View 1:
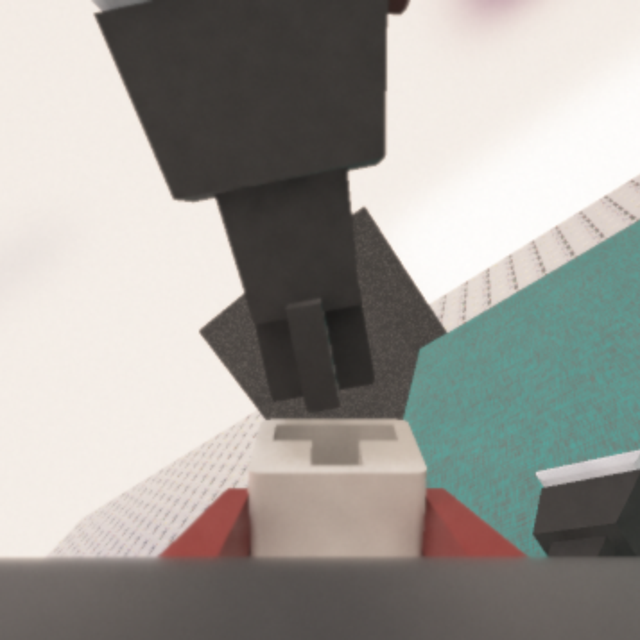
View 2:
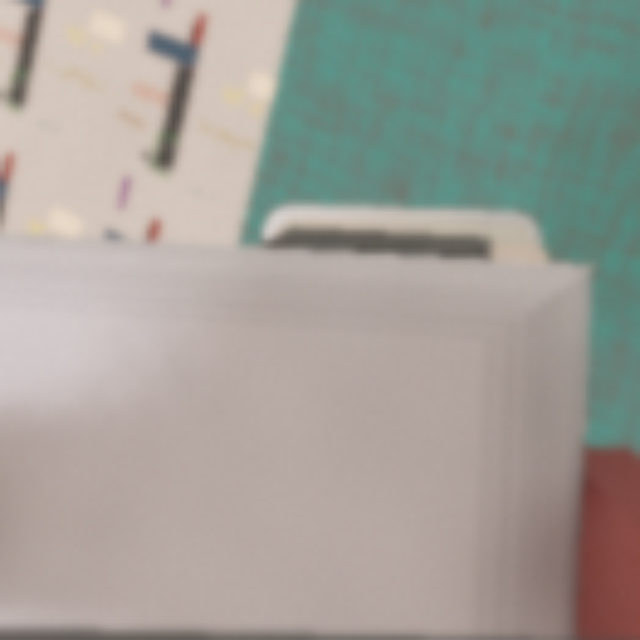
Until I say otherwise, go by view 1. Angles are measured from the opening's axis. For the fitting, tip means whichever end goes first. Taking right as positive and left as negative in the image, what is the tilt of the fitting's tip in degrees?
11°
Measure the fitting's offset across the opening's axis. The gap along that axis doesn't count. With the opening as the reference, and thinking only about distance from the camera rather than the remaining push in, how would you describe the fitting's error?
Further from the camera than the target
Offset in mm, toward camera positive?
-8 mm
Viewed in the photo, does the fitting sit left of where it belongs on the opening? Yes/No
Yes
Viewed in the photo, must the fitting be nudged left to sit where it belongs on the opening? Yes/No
No
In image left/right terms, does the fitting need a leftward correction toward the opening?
No
